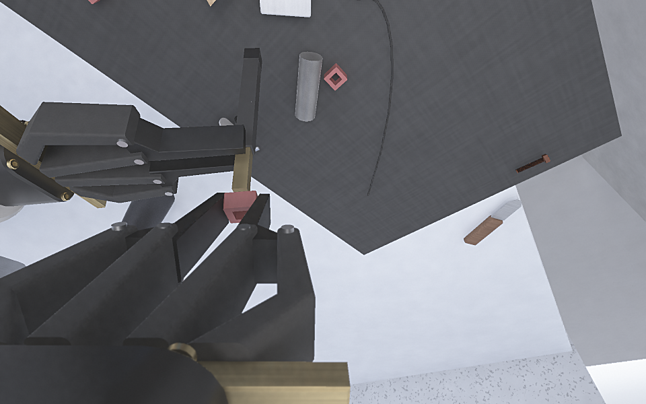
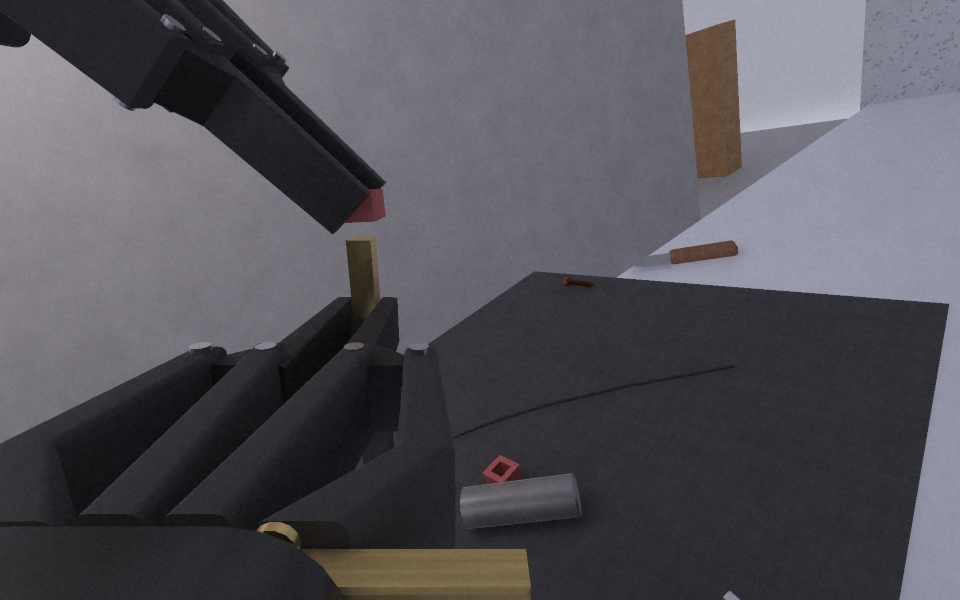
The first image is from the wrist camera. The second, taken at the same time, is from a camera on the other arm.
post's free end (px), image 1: (240, 192)
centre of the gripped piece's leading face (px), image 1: (243, 199)
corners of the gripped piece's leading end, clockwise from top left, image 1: (223, 192), (256, 190), (261, 205), (231, 208)
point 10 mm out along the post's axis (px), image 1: (239, 208)
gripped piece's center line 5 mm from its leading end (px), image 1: (243, 207)
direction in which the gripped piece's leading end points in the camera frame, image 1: [-0.11, -0.86, 0.50]
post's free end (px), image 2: (361, 237)
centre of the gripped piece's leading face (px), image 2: (356, 220)
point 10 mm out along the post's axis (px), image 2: (358, 207)
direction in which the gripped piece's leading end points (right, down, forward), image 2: [0.05, 0.96, 0.28]
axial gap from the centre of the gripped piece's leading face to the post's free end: 5.5 mm
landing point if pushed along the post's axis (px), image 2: (358, 236)
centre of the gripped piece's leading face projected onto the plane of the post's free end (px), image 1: (244, 190)
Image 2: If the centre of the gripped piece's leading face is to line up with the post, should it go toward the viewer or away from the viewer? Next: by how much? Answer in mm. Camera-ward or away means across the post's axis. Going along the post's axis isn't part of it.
toward, 2.4 mm
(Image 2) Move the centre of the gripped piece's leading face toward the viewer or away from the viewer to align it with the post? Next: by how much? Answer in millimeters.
toward, 2.4 mm
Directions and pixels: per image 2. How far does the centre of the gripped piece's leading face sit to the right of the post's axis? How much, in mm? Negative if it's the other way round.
-0.9
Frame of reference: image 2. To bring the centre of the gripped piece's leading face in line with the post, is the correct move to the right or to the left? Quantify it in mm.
right, 0.9 mm
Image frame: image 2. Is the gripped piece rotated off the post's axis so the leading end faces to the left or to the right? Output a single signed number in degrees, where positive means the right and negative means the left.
2
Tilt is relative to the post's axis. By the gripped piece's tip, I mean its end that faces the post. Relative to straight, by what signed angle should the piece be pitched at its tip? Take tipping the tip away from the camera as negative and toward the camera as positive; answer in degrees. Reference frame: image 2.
-4°
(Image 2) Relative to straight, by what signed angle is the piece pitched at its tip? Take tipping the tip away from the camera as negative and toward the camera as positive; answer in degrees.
+4°
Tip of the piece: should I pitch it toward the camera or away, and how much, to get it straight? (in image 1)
Toward, 4°
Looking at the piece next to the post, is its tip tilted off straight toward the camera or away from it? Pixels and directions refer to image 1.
Its tip is tilted off away from the camera.
